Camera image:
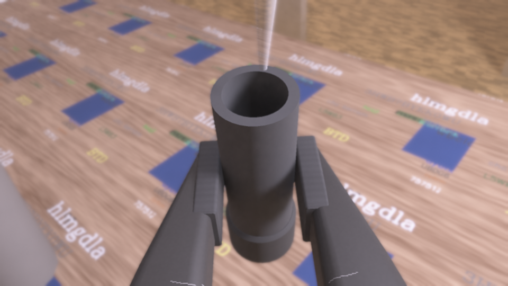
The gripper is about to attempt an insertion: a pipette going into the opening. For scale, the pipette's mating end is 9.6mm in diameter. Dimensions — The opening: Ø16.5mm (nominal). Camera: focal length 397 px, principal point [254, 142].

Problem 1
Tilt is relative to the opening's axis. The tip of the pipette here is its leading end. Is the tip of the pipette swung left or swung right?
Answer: It's swung left.
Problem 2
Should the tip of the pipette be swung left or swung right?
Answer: It should be swung right.
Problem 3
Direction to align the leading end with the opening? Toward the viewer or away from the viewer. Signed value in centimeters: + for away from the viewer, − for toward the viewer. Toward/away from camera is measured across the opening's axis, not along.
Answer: 0.00
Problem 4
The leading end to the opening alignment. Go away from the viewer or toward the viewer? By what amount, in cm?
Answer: 0.00 cm
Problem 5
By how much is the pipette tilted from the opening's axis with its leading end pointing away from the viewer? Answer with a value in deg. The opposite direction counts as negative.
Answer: -1
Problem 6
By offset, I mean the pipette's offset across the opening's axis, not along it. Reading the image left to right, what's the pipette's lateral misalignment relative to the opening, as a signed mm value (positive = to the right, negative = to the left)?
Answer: +2.1 mm
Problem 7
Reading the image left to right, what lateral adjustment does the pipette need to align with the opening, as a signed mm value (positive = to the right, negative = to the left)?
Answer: -2.1 mm
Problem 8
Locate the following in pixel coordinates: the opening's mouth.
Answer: [254, 93]
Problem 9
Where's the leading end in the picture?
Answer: [262, 68]
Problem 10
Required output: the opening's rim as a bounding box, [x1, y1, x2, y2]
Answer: [221, 71, 288, 117]
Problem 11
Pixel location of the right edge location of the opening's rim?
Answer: [288, 91]
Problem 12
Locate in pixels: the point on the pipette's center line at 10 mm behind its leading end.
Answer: [264, 30]
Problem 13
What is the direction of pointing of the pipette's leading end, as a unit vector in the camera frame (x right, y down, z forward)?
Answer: [-0.01, 0.66, 0.75]
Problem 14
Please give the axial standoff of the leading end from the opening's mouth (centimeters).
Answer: 0.76
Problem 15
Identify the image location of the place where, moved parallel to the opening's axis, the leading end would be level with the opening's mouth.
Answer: [263, 92]
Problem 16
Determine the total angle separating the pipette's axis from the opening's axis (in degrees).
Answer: 3
